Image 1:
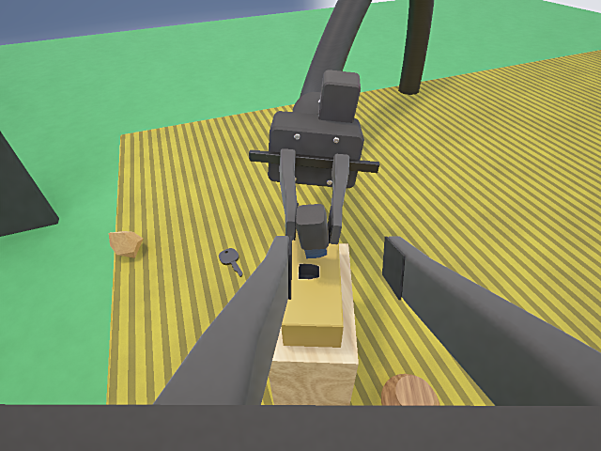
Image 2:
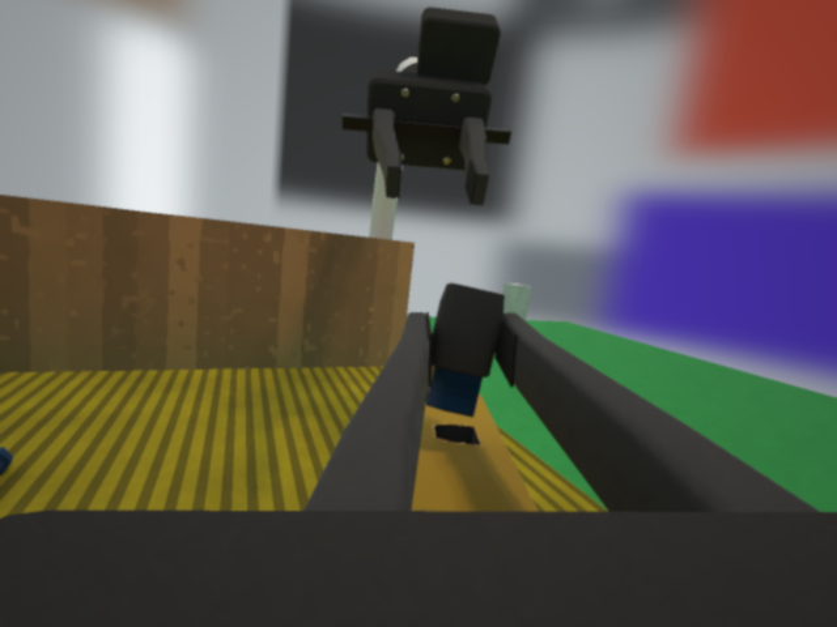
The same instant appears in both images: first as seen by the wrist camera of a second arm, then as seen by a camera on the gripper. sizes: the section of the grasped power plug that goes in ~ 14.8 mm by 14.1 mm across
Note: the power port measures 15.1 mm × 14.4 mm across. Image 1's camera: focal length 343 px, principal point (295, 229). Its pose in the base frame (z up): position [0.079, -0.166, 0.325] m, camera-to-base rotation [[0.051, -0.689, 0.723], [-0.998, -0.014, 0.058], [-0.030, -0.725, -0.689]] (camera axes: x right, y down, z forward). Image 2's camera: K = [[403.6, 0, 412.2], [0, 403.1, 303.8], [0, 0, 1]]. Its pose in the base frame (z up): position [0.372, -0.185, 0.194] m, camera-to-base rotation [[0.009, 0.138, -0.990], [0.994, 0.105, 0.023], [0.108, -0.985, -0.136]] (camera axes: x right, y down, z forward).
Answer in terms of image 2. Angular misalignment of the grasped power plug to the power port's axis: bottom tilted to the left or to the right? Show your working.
Bottom at (447, 406)
30 mm back along its center line: (468, 316)
If it were straight, that would be at (458, 316)
The difference has a component of 9.2 px to the right
At about 3.15 px/mm, that's 9.2 / 3.15 = 2.9 mm
Its rear end leans asin(2.9 / 30) = 6° that way, so its bottom points to the left
Final answer: Left
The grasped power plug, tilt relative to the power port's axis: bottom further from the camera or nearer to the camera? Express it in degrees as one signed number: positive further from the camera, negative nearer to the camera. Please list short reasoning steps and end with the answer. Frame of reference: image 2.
If it were straight, the grasped power plug would be seen about 69° from end-on
It's seen about 77° from end-on
Its rear end leans 77 - 69 = 8° further from the camera, so its bottom points nearer to the camera
Final answer: -8
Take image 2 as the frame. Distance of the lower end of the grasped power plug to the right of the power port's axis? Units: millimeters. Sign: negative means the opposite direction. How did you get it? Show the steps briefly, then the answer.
Bottom at (447, 406), power port at (456, 433)
Gap along the axis ≈ 13.1 mm
Pushed straight in, it lands at (442, 444)
Its miss has a component of 11.9 px to the left
Scale that way ≈ 2.96 px/mm
Offset = 11.9 / 2.96 = 4.0 mm
Final answer: -4.0
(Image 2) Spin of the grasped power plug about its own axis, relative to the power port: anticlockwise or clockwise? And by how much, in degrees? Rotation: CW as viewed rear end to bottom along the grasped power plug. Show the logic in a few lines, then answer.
Across its bottom, its midline runs from (425, 401) to (469, 411)
Matched to the power port, that would run from (425, 401) to (469, 411)
So it's rolled about 0°
Final answer: 0°
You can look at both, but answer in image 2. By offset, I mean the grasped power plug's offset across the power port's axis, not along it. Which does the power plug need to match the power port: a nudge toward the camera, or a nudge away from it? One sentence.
It needs a nudge away from the camera.
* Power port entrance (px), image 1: (308, 271)
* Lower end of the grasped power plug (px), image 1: (316, 250)
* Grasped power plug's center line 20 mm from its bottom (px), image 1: (313, 232)
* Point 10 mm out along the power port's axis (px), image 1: (308, 262)
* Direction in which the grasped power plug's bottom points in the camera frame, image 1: [0.15, 0.63, 0.76]
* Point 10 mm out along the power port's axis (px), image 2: (459, 406)
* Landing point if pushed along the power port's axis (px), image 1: (316, 262)
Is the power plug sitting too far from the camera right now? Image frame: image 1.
Yes
